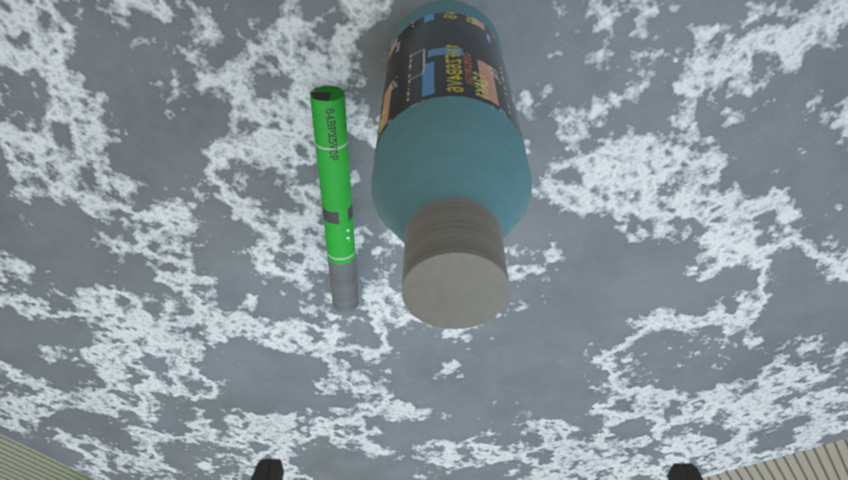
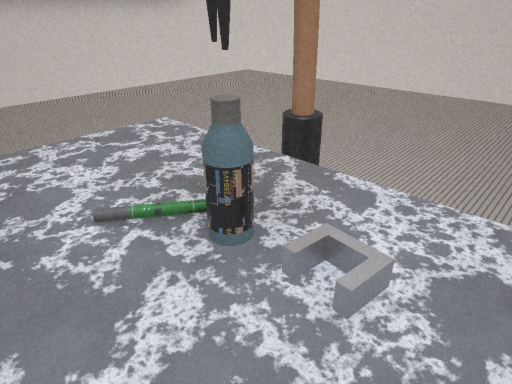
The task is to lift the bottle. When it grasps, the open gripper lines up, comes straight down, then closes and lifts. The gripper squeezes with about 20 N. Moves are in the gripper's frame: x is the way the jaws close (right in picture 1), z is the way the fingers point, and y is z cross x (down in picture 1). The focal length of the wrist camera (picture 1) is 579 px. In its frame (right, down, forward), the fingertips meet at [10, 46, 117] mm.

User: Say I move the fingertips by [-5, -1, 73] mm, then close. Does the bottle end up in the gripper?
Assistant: Yes.

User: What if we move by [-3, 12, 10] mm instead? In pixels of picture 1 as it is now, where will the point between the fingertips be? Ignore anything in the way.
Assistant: [455, 450]

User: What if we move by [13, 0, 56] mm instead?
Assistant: [510, 274]
